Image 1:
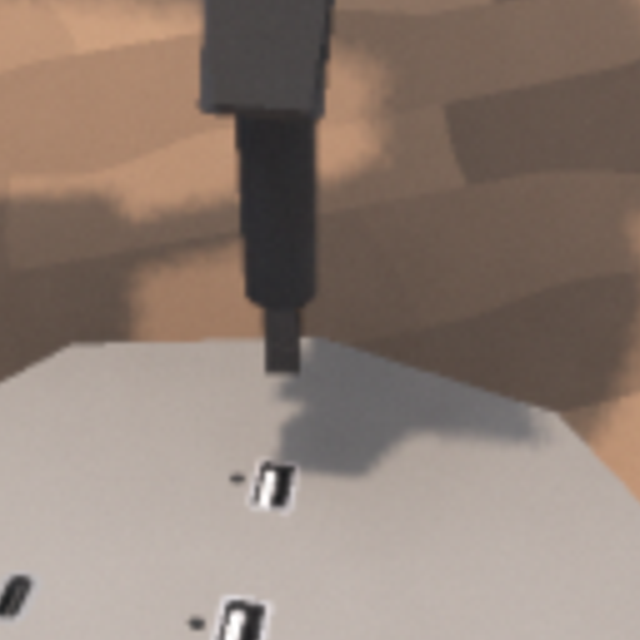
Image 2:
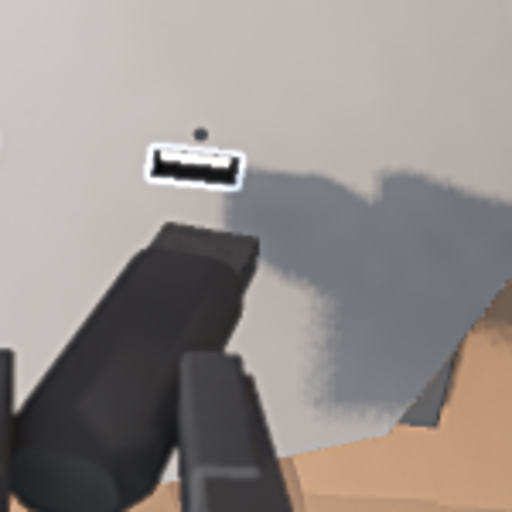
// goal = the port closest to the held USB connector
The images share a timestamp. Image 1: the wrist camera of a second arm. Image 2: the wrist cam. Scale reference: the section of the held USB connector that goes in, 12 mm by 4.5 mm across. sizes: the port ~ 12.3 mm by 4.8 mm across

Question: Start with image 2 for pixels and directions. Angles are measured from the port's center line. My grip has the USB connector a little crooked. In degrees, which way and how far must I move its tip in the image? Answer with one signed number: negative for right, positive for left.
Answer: 17.3°

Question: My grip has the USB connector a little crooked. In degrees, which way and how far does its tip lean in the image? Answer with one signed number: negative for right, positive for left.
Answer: -17.3°

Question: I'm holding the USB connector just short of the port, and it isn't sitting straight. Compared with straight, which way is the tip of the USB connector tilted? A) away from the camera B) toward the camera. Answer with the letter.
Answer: A

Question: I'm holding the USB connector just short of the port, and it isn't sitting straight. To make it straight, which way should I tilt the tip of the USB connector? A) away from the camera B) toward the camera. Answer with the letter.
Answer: B

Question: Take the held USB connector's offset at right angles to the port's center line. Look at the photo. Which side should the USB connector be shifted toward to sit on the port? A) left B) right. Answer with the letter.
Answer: A

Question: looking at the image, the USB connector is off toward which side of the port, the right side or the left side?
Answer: the right side

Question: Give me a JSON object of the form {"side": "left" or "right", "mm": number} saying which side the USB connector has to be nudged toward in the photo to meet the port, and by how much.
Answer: {"side": "left", "mm": 0.8}

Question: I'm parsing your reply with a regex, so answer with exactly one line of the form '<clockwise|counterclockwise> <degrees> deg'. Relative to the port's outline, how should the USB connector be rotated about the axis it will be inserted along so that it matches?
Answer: clockwise 5.6 deg

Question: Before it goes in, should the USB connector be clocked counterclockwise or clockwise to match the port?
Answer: clockwise

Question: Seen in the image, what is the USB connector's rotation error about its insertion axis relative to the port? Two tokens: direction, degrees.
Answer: anticlockwise 5.6
